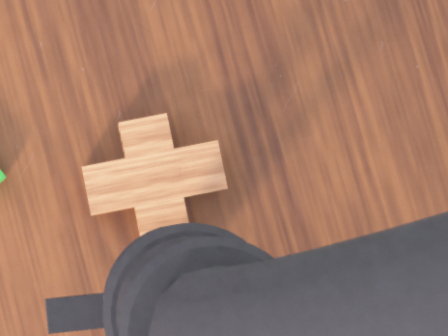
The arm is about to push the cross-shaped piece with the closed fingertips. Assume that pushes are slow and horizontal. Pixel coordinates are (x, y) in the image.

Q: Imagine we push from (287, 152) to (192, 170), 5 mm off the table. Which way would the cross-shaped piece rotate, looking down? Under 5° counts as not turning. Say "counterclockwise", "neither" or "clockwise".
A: neither
